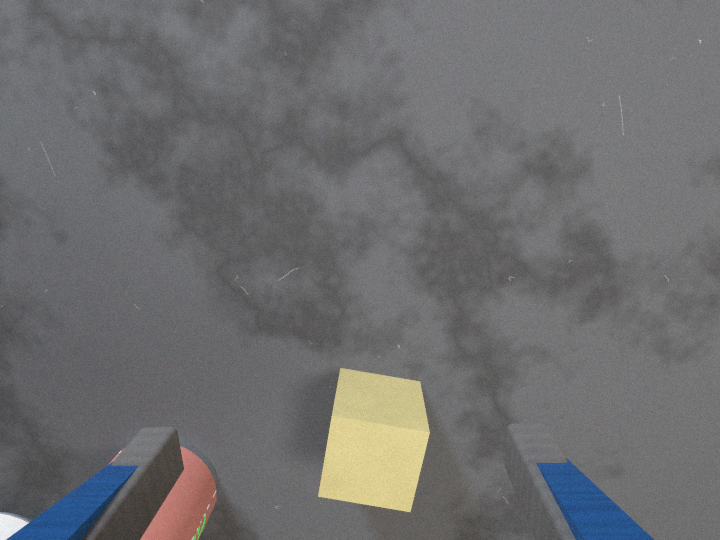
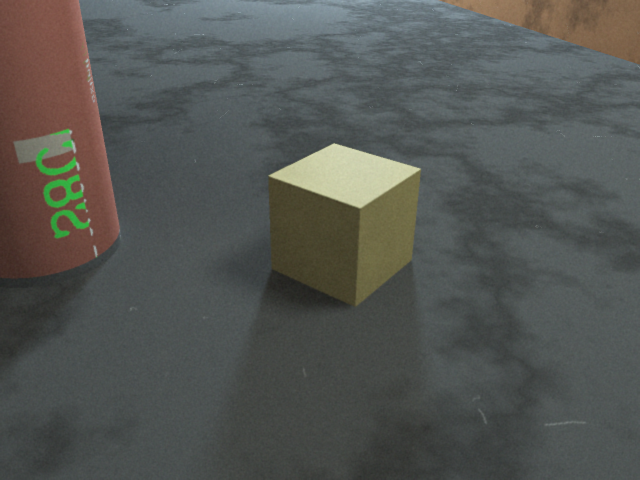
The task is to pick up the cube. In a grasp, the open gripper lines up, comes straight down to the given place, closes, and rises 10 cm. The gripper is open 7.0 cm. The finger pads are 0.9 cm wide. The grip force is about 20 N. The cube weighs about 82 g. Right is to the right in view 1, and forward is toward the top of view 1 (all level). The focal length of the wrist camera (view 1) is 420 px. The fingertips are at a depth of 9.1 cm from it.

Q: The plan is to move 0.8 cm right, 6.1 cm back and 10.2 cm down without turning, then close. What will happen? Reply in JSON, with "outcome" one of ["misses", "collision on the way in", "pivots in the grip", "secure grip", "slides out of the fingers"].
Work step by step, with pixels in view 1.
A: Open fingertips: (305, 417) and (449, 415)
Their height above the table: 3.1 cm
Way in: clear.
The fingers overlap it by 1.4 cm from their tips.
Width at the pads: 4.6 cm
Once gripped, the pads press on it about 5° from head-on.
Weight: about 82 g
Center of mass: (372, 434), 1.8 cm horizontally from the middle of where it's gripped
The pads can hold that.
Answer: {"outcome": "secure grip"}
